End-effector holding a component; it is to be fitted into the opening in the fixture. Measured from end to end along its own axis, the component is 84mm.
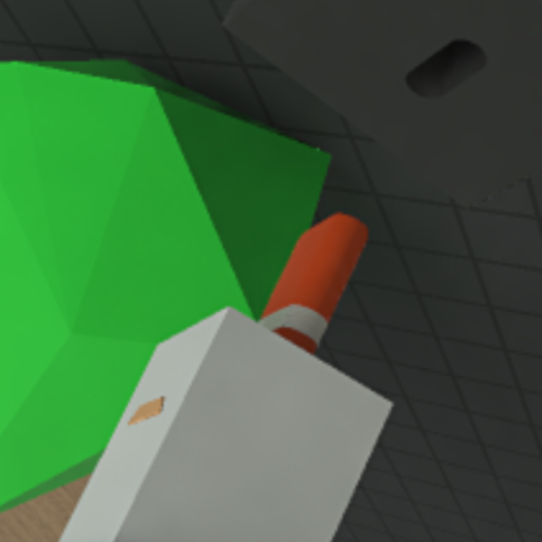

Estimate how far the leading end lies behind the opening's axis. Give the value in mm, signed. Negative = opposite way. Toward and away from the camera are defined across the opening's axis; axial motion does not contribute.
3.6
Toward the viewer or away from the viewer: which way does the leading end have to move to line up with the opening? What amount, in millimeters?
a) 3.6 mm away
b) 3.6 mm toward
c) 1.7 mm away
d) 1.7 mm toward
b
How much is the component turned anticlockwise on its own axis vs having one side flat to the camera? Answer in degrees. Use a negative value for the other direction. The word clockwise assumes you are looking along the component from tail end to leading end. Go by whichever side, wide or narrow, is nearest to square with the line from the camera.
-16
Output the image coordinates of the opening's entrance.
(445, 70)
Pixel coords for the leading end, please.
(334, 234)
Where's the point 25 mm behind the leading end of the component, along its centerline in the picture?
(217, 480)
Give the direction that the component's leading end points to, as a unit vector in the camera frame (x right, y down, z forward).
[0.42, -0.88, 0.24]
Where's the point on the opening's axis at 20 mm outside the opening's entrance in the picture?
(360, 244)
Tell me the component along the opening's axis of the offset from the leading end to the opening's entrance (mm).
18.2 mm
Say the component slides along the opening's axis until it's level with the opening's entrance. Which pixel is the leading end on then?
(411, 80)
